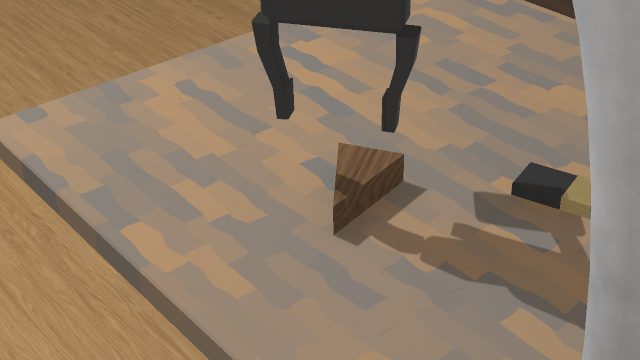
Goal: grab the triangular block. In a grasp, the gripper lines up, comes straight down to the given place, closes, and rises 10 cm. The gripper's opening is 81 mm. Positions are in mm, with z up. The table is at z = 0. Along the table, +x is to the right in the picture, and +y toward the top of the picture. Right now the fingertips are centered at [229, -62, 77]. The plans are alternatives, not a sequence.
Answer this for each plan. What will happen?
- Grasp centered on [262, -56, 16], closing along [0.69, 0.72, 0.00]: A finger hits the triangular block on the way in.
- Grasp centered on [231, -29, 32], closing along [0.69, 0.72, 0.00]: The fingers miss it, and close on air.
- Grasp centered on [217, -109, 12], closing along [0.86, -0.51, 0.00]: It's held firmly, and lifts cleanly.
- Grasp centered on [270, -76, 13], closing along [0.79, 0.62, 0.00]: A finger hits the triangular block on the way in.
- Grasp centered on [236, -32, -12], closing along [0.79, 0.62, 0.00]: A finger hits the table on the way in.
